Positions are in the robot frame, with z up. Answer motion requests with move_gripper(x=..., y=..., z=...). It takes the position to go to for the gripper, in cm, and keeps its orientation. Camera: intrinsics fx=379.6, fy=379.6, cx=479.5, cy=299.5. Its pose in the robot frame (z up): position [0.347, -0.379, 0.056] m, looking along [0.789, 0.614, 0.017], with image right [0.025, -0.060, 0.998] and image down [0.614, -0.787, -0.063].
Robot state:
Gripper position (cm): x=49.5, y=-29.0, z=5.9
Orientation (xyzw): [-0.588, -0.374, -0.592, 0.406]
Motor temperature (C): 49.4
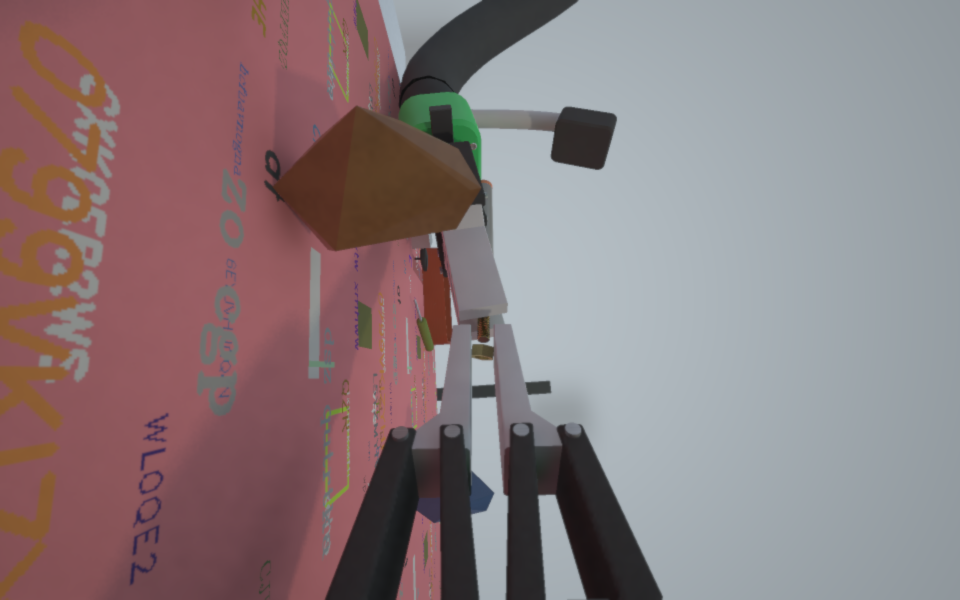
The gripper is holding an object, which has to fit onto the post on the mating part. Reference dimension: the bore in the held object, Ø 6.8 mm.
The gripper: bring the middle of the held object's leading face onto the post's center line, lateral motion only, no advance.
move_gripper(x=49.9, y=-29.0, z=5.9)
